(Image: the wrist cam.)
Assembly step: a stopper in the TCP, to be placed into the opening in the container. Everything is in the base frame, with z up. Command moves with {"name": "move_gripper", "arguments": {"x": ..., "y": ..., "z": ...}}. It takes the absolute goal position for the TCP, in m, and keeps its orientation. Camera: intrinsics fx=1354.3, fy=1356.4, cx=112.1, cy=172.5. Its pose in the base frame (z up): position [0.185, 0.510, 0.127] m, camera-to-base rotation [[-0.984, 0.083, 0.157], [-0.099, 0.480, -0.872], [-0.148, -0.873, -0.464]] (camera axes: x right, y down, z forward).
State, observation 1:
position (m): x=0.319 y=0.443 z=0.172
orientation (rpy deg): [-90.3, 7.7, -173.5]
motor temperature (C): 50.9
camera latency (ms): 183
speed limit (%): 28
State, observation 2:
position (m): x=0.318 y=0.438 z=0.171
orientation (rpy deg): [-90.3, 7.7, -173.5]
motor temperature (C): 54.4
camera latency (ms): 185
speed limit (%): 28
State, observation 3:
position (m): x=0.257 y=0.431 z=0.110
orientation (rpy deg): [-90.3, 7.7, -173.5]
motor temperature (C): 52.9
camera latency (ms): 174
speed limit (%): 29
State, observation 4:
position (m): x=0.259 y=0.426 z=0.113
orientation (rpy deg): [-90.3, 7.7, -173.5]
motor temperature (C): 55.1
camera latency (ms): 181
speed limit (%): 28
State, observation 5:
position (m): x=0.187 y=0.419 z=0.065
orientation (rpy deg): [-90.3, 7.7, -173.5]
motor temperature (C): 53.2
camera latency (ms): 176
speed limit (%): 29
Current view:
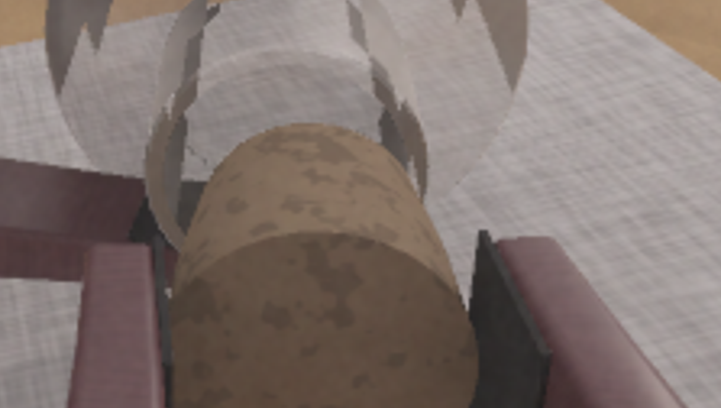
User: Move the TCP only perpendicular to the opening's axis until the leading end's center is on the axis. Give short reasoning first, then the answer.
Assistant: Now at x=0.187 y=0.419 z=0.065
Move by x=0.002 y=0.000 z=0.001
x: 0.187 + 0.002 = 0.189
y: 0.419 + 0.000 = 0.419
z: 0.065 + 0.001 = 0.066
=> {"name": "move_gripper", "arguments": {"x": 0.189, "y": 0.419, "z": 0.066}}
